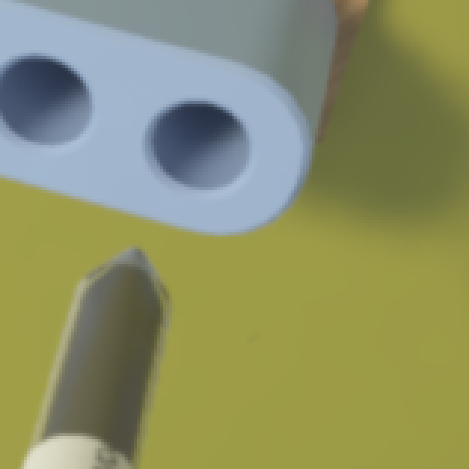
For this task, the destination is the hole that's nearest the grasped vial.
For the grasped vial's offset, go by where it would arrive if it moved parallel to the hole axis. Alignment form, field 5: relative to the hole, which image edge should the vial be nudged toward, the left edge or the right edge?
Right edge
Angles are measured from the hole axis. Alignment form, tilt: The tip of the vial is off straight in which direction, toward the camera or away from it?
The tip is off straight by 2.2° away from the camera.
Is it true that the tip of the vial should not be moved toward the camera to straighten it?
No
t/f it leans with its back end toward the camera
true
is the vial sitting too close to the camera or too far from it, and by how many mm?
too close to the camera, 2.4 mm
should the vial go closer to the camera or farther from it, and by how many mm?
farther from the camera, 2.4 mm
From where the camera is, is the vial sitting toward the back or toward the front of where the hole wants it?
front
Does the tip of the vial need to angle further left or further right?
Further right
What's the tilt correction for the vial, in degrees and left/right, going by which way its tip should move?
2.9° right
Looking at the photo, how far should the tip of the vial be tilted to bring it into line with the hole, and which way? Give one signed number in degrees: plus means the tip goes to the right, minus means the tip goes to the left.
2.9°
